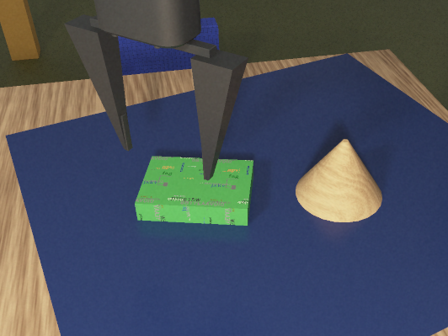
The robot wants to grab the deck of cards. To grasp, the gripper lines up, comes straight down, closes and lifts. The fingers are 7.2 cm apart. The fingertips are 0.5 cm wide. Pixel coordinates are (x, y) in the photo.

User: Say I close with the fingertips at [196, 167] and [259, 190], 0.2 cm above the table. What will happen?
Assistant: It slips out as the fingers close.
